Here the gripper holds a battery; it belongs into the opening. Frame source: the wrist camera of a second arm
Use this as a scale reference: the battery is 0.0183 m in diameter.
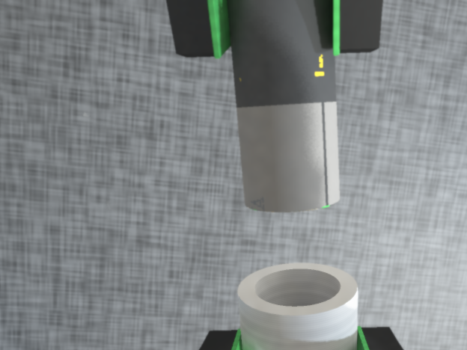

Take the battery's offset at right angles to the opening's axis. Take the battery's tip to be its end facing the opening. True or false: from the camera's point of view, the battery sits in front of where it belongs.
True

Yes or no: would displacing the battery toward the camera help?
No

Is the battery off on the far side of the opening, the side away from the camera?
No

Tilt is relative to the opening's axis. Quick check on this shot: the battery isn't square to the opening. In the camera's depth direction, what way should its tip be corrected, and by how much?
Away from the camera, 4°

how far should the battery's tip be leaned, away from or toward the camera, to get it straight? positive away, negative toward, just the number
+4°

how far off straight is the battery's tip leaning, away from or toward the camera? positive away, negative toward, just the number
-4°
